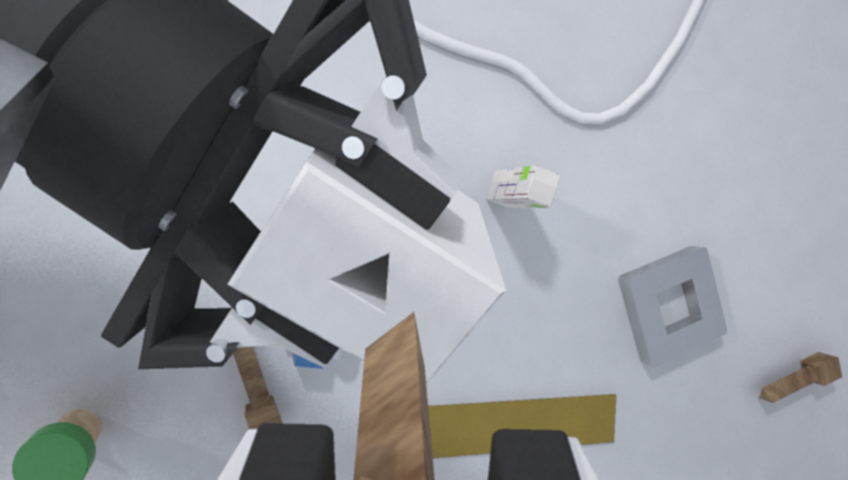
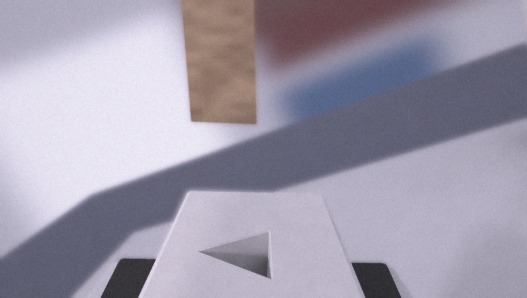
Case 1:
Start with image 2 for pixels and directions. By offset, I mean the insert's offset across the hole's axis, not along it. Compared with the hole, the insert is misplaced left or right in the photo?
Left
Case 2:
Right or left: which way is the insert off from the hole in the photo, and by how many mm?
Left, 3.0 mm
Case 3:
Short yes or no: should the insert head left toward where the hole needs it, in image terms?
No
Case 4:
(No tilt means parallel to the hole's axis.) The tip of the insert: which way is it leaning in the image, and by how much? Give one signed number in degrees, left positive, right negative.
-2.7°
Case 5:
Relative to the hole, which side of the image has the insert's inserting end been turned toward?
Right
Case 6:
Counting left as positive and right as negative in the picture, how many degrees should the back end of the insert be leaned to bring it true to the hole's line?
-2.7°
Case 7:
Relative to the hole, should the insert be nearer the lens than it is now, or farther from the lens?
Nearer
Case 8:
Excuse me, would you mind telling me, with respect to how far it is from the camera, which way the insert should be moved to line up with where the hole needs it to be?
Nearer the camera
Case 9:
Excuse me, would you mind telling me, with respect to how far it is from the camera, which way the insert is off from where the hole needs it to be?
Too far from the camera
